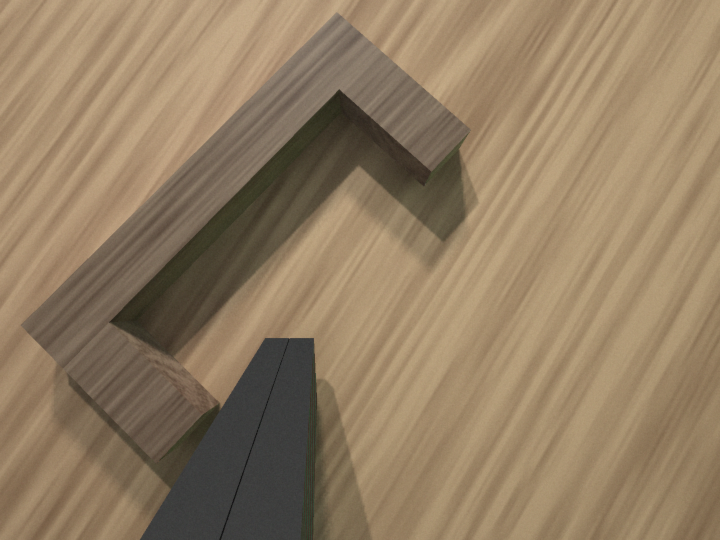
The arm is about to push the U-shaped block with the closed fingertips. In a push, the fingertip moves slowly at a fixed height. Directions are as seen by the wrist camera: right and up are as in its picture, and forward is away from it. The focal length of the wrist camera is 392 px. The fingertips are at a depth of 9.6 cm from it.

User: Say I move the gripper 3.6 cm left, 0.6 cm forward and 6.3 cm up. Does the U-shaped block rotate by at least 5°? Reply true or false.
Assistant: true

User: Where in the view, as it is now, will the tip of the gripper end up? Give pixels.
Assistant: (158, 116)

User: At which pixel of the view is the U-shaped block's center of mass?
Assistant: (237, 211)

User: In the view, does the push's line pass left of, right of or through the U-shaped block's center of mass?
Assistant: Left of it

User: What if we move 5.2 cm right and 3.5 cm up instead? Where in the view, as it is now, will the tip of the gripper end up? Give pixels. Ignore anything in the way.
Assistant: (505, 224)

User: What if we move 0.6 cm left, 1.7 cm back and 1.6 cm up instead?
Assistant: (250, 306)

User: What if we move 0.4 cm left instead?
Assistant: (274, 365)
